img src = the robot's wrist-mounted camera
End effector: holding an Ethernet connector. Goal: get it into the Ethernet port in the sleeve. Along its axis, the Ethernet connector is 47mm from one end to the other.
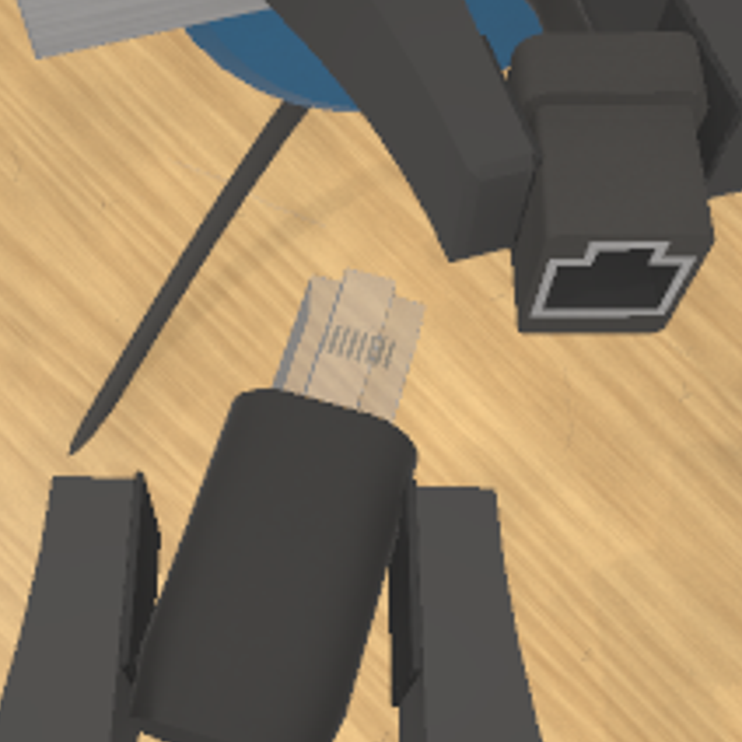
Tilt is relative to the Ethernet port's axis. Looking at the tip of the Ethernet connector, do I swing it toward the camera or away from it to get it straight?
Toward
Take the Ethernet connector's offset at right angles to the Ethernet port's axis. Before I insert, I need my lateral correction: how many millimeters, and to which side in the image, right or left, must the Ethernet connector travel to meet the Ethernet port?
24 mm, right
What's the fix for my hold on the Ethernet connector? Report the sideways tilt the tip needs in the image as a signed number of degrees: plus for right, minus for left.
-15°
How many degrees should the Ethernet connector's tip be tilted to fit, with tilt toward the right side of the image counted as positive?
-15°
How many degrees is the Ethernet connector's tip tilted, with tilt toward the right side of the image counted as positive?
15°
